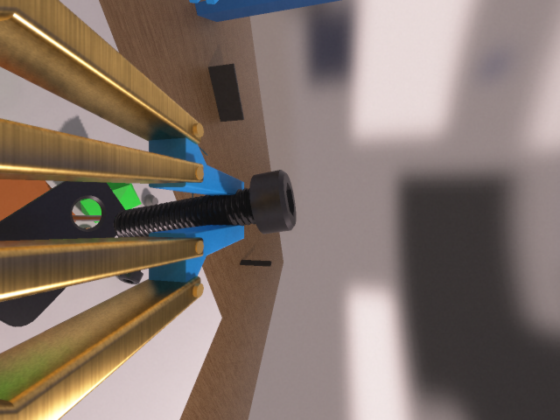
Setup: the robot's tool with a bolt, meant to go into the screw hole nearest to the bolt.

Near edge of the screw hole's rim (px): (73, 213)
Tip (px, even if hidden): (127, 226)

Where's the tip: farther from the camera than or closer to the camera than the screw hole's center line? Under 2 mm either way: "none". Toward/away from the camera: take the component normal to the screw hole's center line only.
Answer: Closer

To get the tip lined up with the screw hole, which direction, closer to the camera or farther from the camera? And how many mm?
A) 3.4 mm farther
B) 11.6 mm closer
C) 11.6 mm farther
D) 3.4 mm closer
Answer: C
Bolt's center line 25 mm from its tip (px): (163, 220)

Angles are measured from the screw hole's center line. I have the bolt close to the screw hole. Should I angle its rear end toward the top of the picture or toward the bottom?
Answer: Bottom

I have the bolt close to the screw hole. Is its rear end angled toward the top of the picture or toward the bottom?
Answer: Top
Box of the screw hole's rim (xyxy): [73, 198, 103, 228]
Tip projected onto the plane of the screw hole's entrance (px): (70, 225)

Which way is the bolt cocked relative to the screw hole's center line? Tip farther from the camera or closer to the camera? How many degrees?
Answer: 1.5° farther
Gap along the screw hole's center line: 42.6 mm
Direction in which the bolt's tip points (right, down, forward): [-0.96, 0.15, 0.22]
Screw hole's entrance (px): (89, 213)
